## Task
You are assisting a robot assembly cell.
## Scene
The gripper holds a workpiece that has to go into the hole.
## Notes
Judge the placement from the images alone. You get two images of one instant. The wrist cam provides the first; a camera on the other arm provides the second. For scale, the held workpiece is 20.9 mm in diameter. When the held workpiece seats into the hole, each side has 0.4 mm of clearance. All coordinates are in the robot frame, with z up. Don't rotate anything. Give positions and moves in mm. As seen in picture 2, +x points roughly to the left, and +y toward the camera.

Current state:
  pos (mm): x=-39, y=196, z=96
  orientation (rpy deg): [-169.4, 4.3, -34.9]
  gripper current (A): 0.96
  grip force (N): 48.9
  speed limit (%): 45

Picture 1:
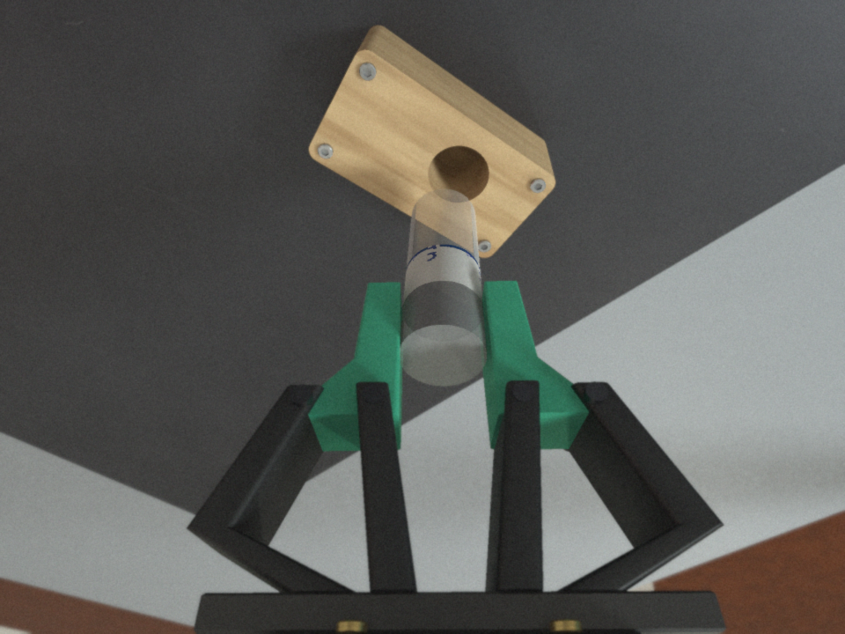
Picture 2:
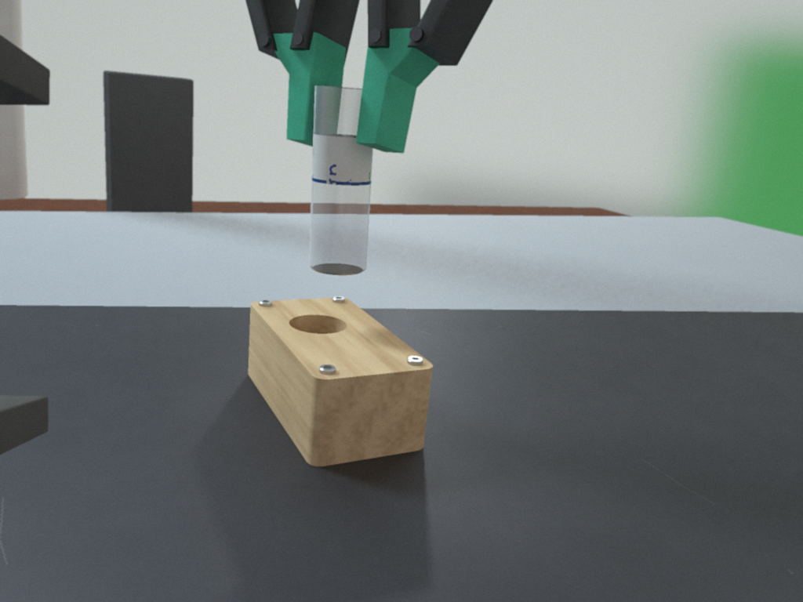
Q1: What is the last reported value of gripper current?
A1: 0.96 A

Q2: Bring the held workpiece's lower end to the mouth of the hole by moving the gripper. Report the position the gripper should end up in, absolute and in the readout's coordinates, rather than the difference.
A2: x=-33, y=197, z=75
